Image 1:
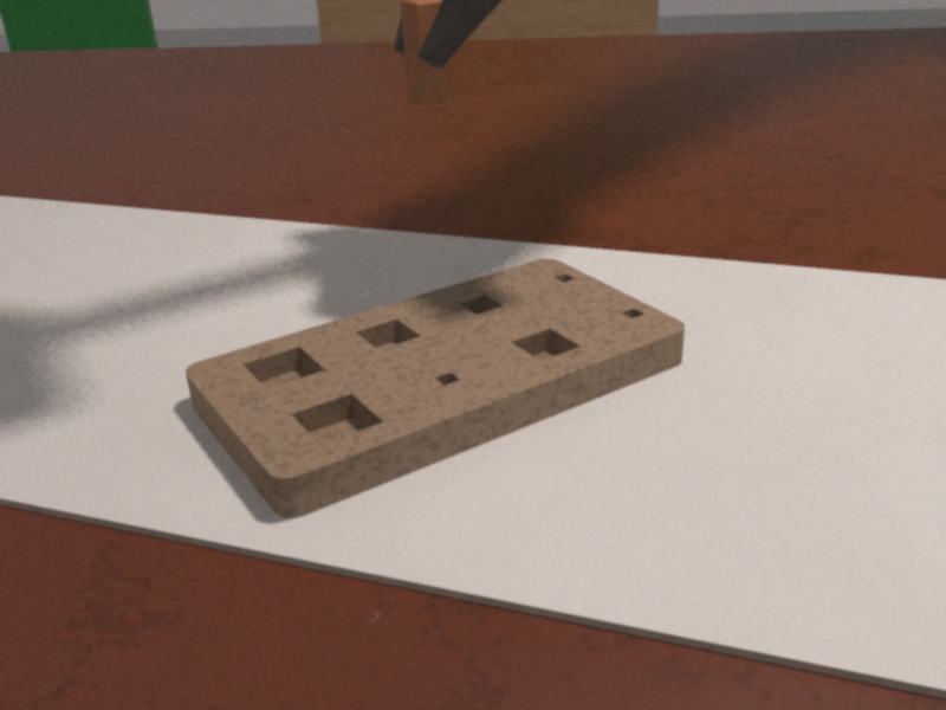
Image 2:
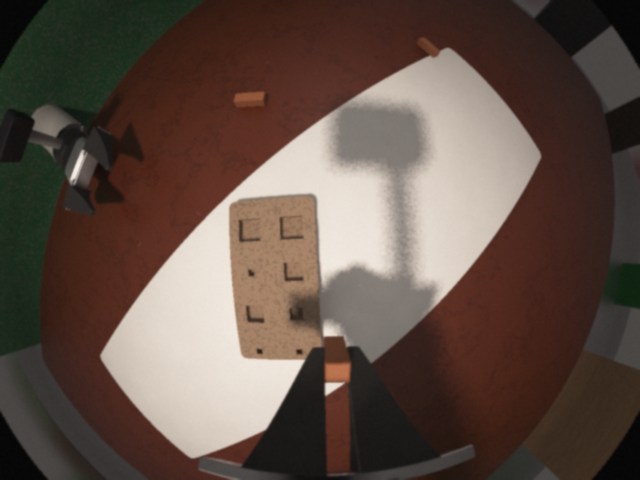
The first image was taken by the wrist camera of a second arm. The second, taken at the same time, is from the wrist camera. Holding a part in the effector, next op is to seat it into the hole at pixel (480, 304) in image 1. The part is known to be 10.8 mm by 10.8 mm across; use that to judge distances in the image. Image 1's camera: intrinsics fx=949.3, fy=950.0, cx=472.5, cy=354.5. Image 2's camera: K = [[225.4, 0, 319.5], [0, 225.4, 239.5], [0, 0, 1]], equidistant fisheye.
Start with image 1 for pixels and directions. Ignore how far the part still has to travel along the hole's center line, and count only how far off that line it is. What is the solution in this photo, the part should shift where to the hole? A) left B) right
B
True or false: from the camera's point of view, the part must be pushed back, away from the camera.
False
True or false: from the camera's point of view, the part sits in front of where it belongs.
False
